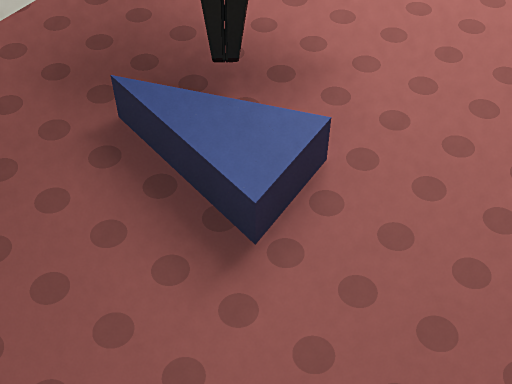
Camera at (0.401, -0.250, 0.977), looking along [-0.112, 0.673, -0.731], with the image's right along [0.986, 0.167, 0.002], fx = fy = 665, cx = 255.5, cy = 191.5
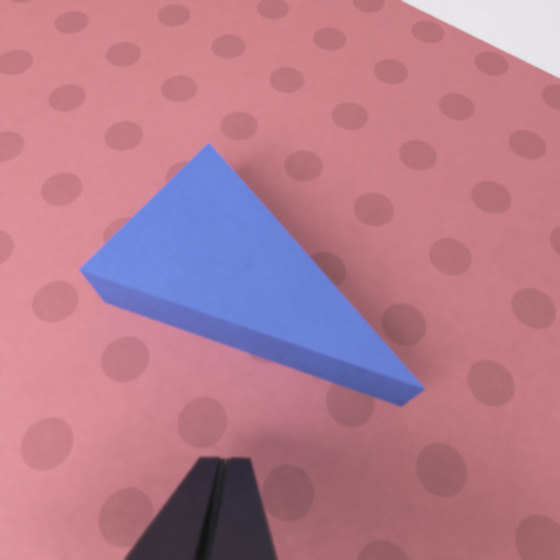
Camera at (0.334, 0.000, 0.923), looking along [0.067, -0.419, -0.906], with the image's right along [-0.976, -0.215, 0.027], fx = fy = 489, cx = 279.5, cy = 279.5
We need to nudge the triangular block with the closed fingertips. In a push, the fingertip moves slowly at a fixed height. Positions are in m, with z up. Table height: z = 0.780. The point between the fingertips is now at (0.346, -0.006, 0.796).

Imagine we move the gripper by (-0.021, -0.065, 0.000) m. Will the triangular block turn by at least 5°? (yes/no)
yes
